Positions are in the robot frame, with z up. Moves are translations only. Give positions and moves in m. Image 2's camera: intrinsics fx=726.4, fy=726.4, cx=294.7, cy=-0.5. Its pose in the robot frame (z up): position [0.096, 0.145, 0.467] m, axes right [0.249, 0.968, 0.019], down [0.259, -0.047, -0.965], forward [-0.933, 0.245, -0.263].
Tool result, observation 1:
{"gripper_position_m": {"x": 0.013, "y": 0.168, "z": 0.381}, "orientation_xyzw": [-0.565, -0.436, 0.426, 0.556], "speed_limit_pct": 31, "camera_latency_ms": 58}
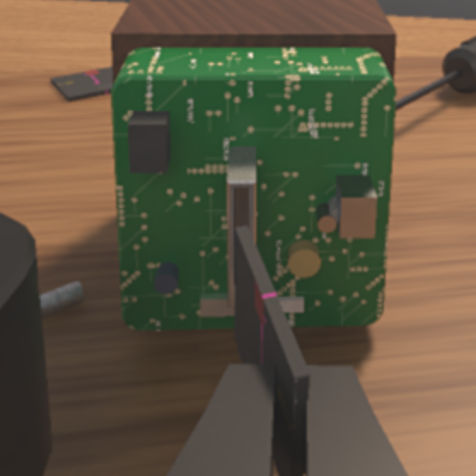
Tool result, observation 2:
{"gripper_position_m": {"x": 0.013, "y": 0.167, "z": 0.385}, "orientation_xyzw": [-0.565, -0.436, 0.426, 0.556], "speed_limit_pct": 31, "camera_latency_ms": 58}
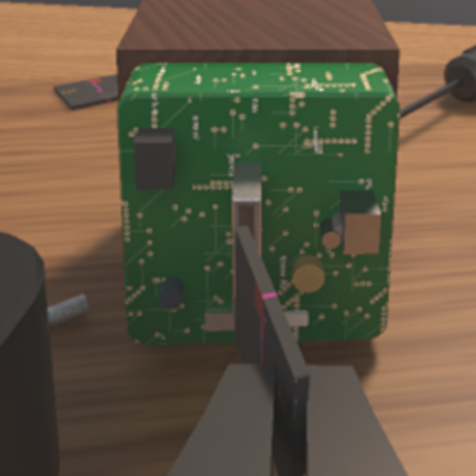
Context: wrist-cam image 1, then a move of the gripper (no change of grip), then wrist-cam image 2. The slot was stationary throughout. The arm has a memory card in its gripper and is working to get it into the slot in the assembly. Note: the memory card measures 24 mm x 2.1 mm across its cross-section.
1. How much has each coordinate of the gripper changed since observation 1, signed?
{"x": 0.000, "y": -0.001, "z": 0.004}

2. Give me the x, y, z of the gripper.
{"x": 0.013, "y": 0.167, "z": 0.385}

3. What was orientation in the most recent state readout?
[-0.565, -0.436, 0.426, 0.556]
